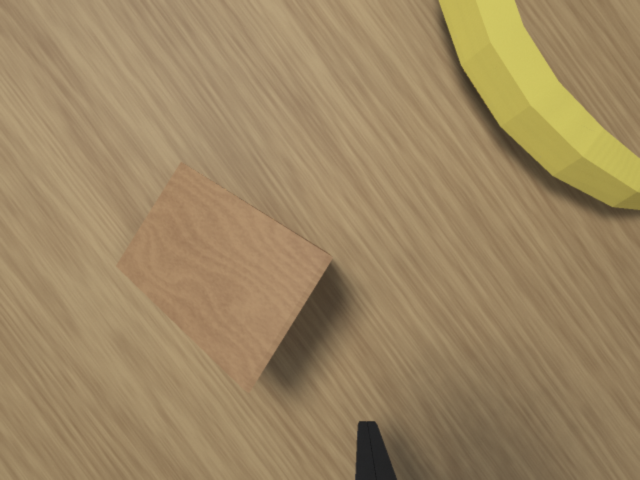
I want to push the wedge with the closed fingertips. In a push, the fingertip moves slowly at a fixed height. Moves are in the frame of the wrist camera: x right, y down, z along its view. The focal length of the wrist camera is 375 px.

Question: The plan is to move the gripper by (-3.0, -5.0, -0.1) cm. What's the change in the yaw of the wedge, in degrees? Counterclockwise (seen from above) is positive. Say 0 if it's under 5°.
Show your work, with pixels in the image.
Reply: The push goes from (366, 424) to (276, 275).
In the image, it goes mostly up.
The center of mass is at (238, 275). Projected to the push's height, it's at (226, 280).
The push's line passes right of the center of mass.
Pushing up, right of the center of mass, turns it counterclockwise.
Answer: 16

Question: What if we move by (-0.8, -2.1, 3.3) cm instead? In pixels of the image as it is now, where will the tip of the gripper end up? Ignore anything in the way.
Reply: (336, 337)

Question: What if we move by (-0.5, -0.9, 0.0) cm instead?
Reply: (352, 396)

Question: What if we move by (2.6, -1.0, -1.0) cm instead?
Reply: (454, 407)

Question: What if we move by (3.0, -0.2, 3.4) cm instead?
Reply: (428, 380)
